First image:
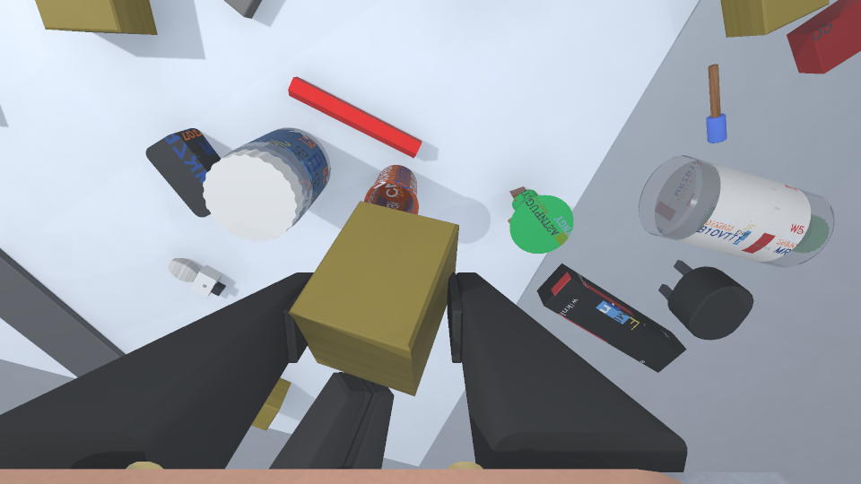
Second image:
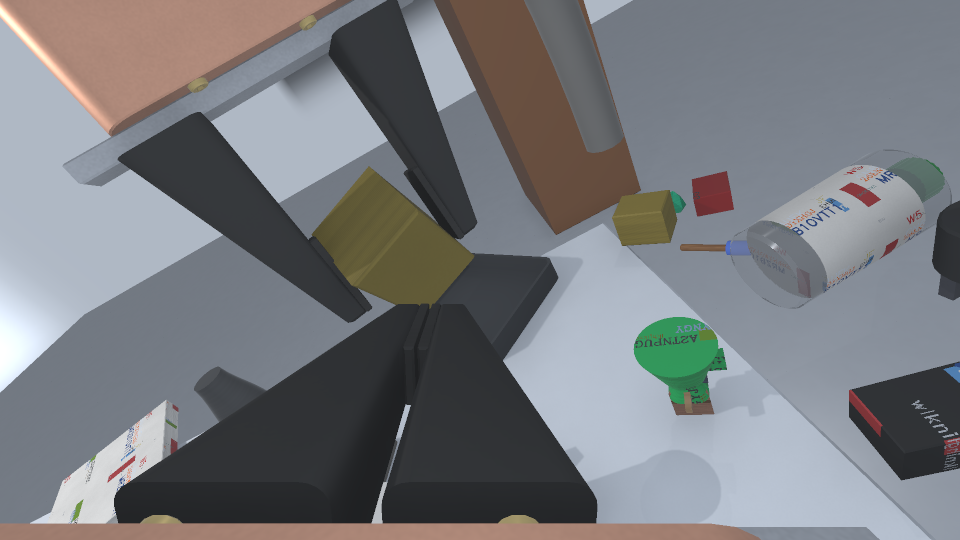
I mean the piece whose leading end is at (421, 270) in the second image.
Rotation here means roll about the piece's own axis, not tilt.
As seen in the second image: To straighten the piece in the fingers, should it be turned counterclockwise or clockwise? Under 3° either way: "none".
clockwise
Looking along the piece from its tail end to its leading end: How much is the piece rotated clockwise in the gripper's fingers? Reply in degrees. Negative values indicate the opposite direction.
18
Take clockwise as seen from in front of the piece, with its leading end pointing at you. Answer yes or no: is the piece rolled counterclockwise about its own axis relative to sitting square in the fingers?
yes
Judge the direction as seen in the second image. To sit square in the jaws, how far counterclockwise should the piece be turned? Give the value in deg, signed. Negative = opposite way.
-18
